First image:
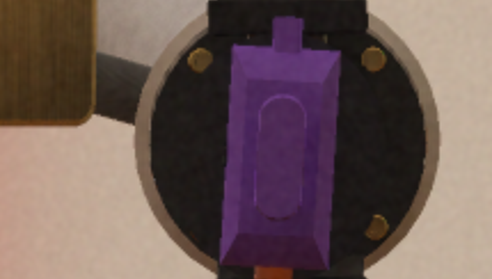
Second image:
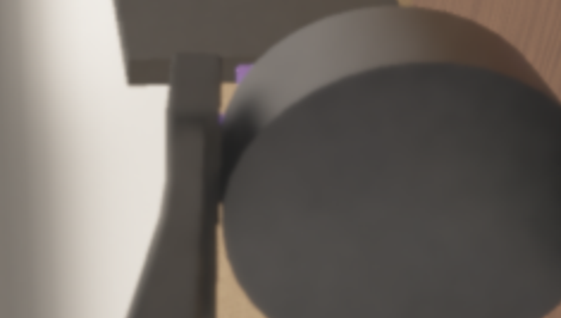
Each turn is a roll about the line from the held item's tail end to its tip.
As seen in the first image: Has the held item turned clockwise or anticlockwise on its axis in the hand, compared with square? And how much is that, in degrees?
clockwise, 4°
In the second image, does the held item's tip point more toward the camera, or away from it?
away
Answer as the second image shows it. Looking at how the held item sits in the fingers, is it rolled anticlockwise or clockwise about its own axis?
anticlockwise
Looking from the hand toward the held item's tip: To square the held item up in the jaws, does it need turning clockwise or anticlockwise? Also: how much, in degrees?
clockwise, 4°
